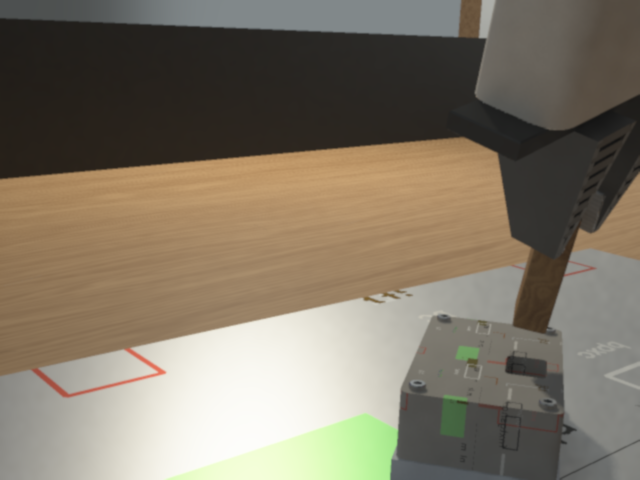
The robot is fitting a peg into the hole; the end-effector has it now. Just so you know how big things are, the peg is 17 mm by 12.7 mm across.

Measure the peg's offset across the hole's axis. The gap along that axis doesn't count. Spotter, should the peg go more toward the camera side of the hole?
Yes

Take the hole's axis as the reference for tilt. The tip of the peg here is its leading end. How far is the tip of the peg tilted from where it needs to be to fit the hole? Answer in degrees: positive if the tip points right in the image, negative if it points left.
-8.5°

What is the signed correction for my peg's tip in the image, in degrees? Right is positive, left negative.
8.5°

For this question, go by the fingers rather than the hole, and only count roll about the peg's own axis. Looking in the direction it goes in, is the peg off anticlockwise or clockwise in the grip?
anticlockwise

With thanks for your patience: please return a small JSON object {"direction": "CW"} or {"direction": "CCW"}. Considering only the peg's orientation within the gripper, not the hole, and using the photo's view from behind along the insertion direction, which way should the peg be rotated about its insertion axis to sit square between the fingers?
{"direction": "CW"}

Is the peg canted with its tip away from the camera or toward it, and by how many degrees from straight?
Tip away from the camera, 18.4°
